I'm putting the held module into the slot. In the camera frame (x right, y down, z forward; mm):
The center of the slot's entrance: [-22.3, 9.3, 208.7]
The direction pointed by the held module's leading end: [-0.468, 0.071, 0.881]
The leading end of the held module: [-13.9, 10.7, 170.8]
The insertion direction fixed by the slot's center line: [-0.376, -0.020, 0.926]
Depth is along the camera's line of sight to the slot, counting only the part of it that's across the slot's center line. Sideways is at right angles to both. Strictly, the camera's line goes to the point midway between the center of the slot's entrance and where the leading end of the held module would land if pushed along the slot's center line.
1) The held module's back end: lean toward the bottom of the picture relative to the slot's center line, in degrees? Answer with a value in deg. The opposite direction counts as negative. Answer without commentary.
-6
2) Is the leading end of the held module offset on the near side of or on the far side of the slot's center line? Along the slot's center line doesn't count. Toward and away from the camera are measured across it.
Near side
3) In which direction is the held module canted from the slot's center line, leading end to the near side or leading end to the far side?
Near side
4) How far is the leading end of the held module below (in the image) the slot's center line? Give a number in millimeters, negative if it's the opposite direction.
2
